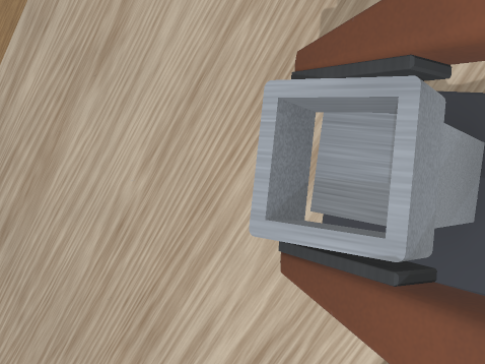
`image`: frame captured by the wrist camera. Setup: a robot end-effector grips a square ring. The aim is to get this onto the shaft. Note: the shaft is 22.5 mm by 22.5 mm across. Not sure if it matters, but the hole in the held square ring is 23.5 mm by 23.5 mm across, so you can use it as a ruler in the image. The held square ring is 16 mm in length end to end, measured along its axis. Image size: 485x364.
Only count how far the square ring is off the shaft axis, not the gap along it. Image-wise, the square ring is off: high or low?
Low
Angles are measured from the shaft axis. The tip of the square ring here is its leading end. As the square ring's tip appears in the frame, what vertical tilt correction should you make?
Tip tilted up
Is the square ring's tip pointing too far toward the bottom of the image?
Yes
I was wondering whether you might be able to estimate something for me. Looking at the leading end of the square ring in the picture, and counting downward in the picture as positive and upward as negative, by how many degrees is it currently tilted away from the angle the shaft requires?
+2°
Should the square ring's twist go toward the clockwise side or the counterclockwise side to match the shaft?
clockwise
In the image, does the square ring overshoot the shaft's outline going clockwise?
No.
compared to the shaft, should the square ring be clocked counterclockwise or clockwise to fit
clockwise
